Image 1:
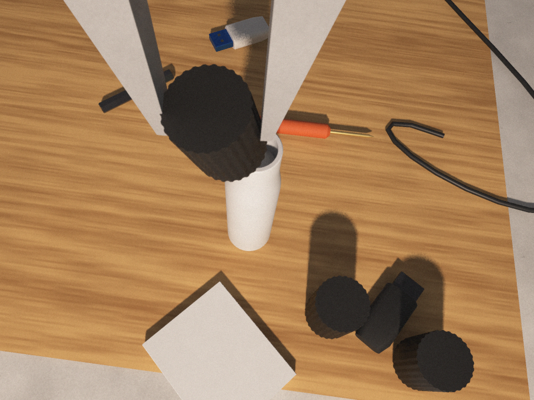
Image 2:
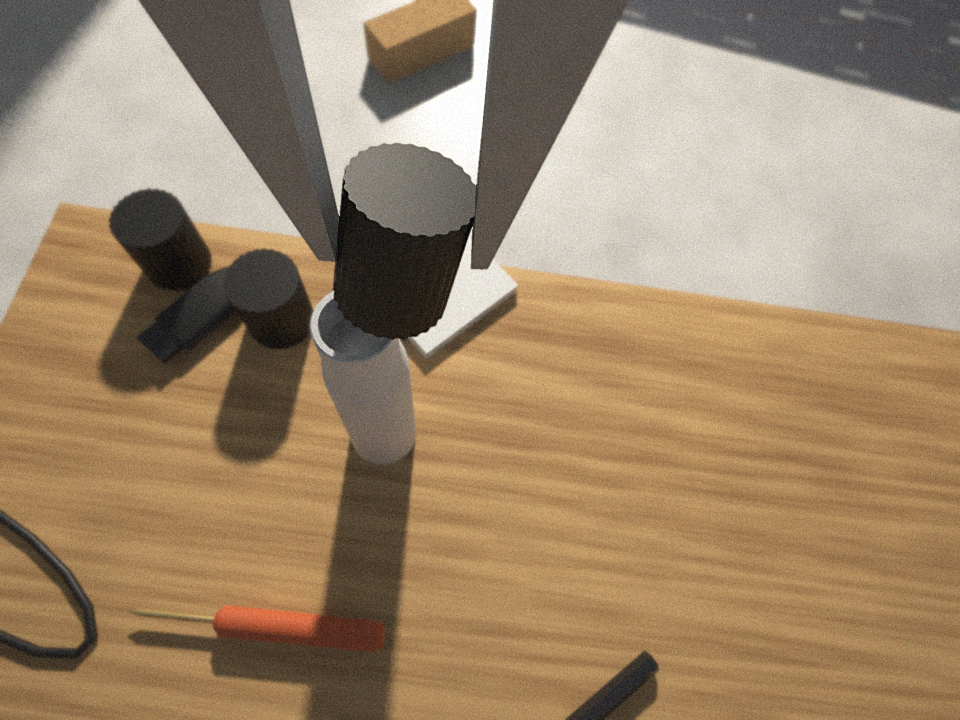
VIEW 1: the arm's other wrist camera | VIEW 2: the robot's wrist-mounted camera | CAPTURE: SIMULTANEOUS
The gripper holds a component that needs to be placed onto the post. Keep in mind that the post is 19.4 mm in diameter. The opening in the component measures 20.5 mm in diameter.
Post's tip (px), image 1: [255, 147]
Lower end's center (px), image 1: [229, 145]
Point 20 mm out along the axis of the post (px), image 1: [258, 114]
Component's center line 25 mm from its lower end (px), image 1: [210, 115]
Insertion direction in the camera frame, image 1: [-0.06, 0.39, 0.92]
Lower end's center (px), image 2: [390, 294]
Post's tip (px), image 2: [353, 322]
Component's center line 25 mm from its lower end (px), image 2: [408, 207]
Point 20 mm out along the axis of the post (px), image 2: [340, 277]
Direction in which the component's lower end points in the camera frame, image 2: [-0.25, 0.56, 0.79]
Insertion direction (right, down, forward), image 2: [-0.06, 0.39, 0.92]
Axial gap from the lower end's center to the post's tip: 7.3 mm
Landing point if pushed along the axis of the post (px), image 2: [392, 309]
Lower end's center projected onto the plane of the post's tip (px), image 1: [230, 156]
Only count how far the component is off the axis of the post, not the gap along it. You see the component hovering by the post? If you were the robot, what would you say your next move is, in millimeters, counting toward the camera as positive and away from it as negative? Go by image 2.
+1.5 mm
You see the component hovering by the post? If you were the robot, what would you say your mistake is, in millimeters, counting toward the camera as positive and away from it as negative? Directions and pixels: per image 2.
-1.5 mm
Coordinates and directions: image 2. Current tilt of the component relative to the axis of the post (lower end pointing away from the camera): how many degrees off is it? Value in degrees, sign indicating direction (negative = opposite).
-9
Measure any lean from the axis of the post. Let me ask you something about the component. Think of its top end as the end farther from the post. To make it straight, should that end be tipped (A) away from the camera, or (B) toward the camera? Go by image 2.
B
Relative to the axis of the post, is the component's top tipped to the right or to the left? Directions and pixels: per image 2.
Right
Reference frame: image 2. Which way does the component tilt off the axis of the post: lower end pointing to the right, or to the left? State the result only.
Left
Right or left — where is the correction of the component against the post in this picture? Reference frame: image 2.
Left
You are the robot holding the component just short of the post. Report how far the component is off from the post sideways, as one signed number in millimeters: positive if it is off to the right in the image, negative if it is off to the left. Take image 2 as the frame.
+9.3 mm
